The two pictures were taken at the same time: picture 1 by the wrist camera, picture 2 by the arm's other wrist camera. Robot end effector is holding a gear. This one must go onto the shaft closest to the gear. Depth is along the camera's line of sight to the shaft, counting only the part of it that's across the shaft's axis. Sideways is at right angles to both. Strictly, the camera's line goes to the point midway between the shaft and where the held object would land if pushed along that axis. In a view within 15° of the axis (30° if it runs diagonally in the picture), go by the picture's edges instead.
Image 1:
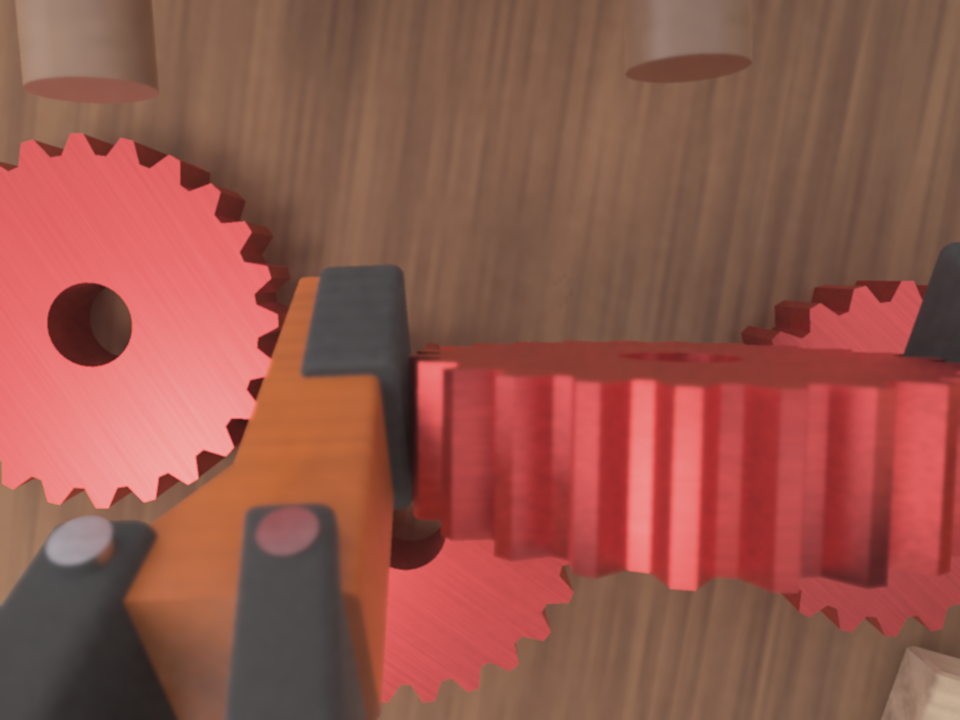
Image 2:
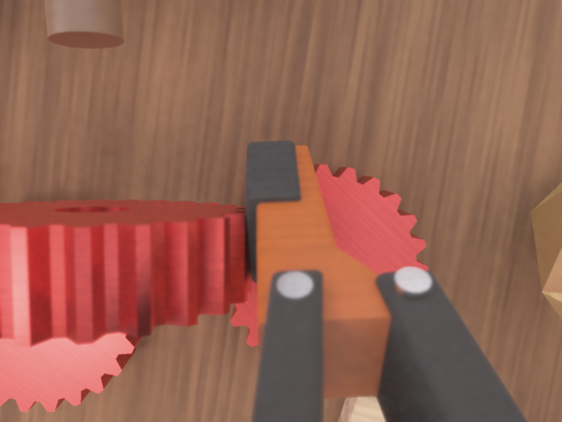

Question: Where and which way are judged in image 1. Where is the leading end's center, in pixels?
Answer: (680, 357)
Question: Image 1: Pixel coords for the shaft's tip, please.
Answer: (687, 69)
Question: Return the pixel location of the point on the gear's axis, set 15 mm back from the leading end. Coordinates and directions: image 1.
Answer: (676, 489)
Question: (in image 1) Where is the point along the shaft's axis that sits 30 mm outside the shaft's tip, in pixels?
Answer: (691, 345)
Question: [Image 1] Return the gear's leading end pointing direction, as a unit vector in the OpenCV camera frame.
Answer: [0.01, -1.00, -0.08]
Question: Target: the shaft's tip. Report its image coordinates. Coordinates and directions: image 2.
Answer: (87, 40)
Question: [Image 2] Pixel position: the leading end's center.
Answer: (93, 209)
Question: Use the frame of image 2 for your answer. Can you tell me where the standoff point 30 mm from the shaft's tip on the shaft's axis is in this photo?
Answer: (99, 202)
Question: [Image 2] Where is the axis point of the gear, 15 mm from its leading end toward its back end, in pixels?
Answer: (94, 286)
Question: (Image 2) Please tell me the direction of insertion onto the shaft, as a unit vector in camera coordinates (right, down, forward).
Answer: [-0.04, -0.99, -0.10]
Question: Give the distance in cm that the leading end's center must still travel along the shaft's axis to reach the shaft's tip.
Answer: 3.12 cm
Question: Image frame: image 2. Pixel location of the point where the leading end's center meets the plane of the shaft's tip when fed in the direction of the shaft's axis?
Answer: (80, 40)
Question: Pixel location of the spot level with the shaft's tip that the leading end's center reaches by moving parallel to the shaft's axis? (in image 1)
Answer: (676, 69)
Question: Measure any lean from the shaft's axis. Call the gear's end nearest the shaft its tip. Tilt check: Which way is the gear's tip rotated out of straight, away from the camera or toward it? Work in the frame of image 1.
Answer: The tip is rotated 2° away from the camera.
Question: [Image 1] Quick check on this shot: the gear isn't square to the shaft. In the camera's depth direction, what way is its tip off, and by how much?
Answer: Away from the camera, 2°
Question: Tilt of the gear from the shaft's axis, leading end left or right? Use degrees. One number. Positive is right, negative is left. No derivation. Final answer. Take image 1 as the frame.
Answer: 3
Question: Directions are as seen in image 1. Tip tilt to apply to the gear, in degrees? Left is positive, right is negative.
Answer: +3°
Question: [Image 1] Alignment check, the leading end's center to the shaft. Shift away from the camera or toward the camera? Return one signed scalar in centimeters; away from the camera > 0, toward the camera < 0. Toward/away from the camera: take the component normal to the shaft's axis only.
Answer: 0.04
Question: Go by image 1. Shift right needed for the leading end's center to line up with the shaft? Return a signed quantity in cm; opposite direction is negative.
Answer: 0.12
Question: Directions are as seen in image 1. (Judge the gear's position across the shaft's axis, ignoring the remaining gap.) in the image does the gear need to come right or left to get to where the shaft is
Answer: right
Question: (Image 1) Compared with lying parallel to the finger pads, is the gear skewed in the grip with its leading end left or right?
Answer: Right
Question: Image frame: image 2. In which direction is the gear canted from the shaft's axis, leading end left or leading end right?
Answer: Right
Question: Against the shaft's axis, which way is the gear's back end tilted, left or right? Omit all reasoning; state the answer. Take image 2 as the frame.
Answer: Left
